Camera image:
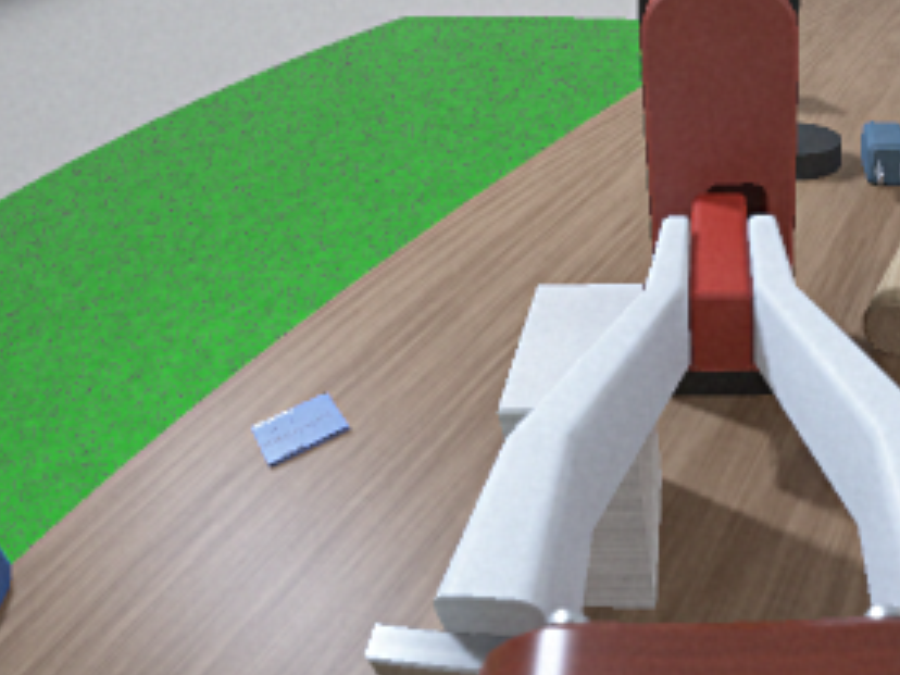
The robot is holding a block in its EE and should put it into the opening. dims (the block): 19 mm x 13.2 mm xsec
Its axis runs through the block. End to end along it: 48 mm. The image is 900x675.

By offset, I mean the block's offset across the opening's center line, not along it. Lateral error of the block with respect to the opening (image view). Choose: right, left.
Left
